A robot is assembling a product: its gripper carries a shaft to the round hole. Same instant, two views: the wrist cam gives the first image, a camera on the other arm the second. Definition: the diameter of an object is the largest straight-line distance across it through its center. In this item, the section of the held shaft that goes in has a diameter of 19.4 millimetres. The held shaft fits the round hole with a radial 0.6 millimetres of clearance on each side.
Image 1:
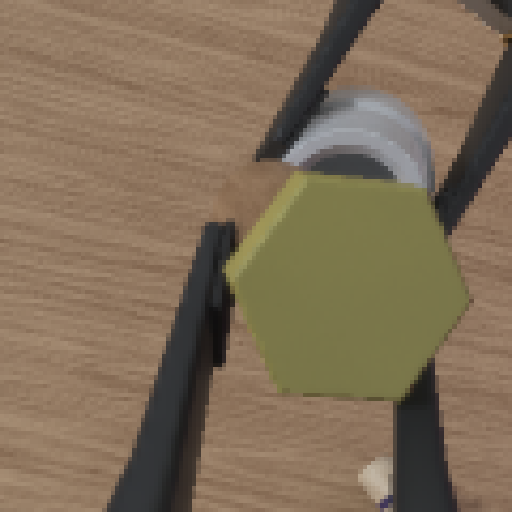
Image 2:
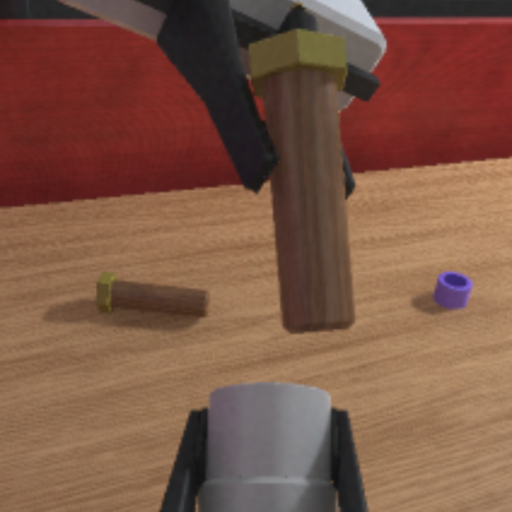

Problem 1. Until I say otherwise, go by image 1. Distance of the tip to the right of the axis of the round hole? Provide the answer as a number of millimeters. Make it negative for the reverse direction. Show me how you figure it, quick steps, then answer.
Tip at (268, 216), round hole at (349, 209)
Gap along the axis ≈ 18.1 mm
Pushed straight in, it lands at (278, 189)
Its miss has a component of 73.6 px left
Scale that way ≈ 5.47 px/mm
Offset = 73.6 / 5.47 = 13.5 mm
Final answer: -13.5
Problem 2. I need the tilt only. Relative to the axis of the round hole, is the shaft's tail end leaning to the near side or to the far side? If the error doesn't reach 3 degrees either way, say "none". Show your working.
Tip at (268, 216)
50 mm back along its center line: (318, 259)
If it were straight, that would be at (230, 321)
The difference has a component of 75.2 px to the near side
At about 7.32 px/mm, that's 75.2 / 7.32 = 10.3 mm
Its tail end leans asin(10.3 / 50) = 12° that way, so its tip points to the far side
Final answer: Near side
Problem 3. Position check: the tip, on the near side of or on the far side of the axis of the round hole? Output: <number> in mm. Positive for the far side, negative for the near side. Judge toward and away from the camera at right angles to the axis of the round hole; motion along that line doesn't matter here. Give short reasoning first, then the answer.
Image 1: tip at (268, 216), round hole at (349, 209)
Image 2: tip at (319, 331), round hole at (269, 395)
Let g be the gap along the axis, d the offset away from image 1's camera, and s the offset to the right in image 1
s ≈ -13.5 mm
In image 1 it looks 2.9 mm out along the axis: 0.27 g + 0.96 d + 0.1 s = 2.9
In image 2 it looks 16.8 mm out along the axis: 0.98 g - 0.19 d + 0.07 s = 16.8
Solving: g = 18.0 mm, d = -0.6 mm
Final answer: -0.6
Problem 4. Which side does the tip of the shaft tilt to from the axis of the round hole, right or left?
Left
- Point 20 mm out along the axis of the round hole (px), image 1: (344, 241)
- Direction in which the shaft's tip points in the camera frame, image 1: [-0.22, -0.02, 0.98]
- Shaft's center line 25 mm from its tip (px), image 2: (311, 236)
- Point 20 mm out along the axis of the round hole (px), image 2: (271, 318)
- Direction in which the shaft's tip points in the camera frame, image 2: [0.08, 1.00, -0.02]
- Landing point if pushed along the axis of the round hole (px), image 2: (320, 399)
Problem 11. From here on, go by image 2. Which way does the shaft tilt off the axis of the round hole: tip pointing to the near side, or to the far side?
Far side
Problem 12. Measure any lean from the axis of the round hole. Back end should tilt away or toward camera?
away
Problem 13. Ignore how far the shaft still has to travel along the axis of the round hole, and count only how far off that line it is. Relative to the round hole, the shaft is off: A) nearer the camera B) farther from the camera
B
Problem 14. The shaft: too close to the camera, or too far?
Too far
